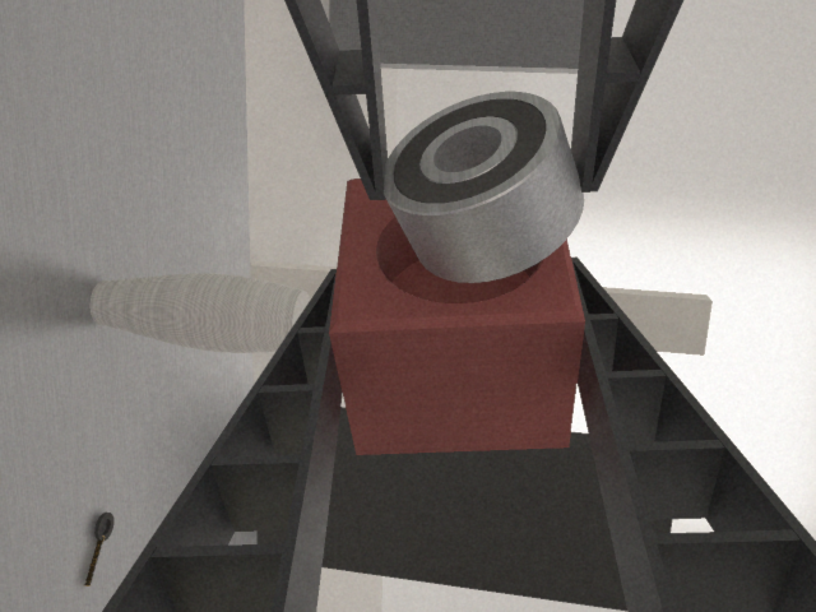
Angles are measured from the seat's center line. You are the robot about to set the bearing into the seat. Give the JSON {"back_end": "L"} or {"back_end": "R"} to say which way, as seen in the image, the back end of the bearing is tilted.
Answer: {"back_end": "L"}
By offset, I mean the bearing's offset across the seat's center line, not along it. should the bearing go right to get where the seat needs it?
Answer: no
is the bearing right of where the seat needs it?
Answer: yes
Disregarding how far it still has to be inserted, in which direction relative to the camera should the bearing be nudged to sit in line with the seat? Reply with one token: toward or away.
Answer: away
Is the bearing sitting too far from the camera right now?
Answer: No
